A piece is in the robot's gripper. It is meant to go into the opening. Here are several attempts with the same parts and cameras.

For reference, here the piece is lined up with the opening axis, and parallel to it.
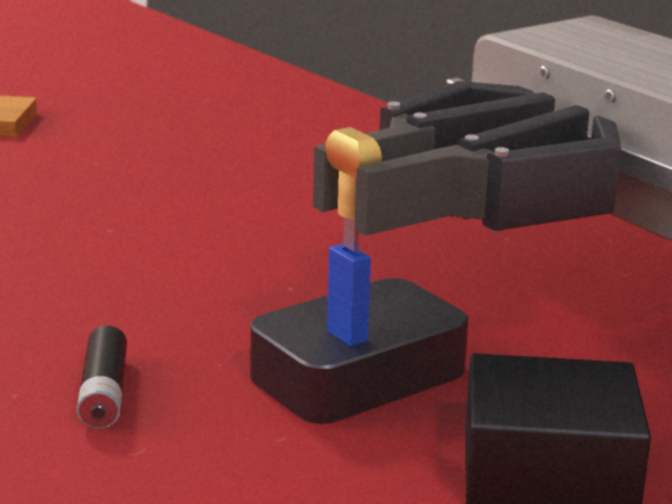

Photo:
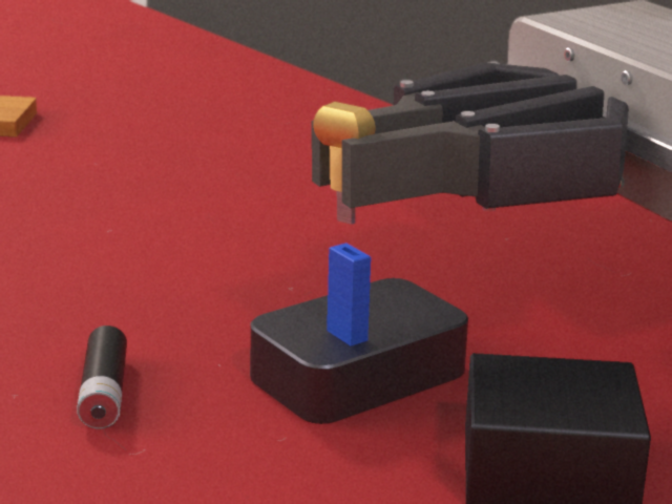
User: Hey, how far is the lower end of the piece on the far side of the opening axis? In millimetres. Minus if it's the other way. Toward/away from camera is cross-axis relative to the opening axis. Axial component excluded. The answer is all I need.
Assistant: 3.7

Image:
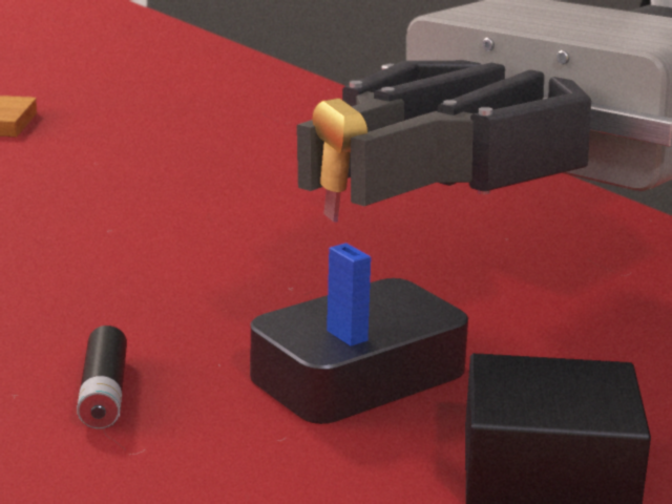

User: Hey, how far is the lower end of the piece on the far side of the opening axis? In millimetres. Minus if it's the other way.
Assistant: 0.8

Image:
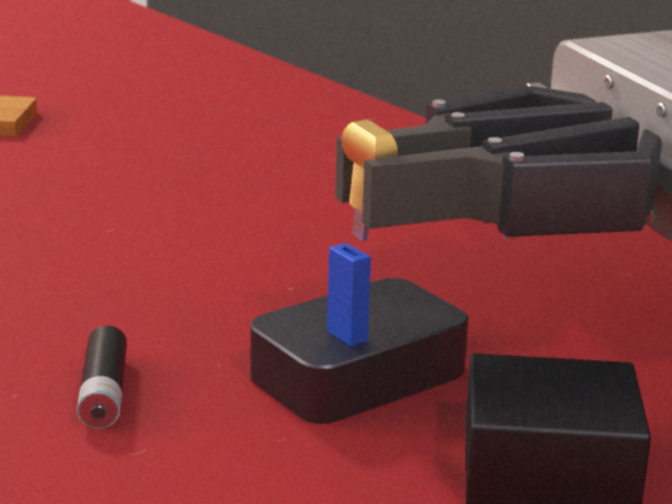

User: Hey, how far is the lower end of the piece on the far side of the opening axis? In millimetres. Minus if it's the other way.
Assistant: 4.2

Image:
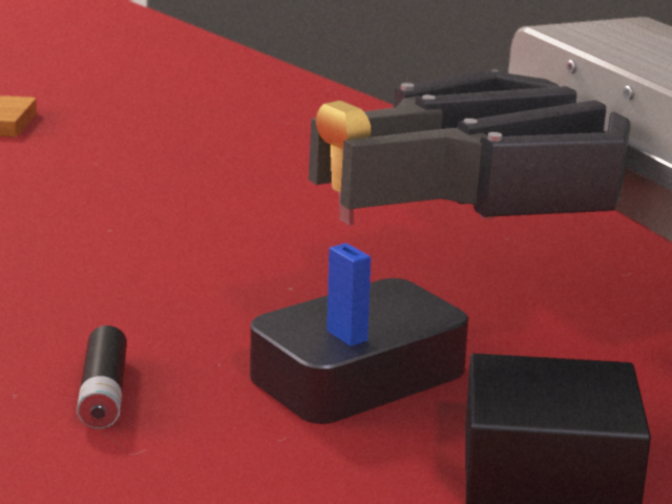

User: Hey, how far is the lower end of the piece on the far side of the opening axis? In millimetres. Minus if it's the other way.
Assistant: 1.3

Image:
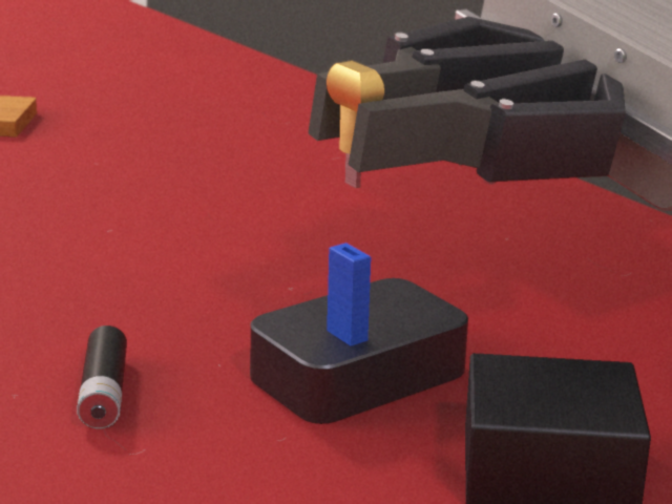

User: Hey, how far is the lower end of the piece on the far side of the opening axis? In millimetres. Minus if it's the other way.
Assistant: 0.0
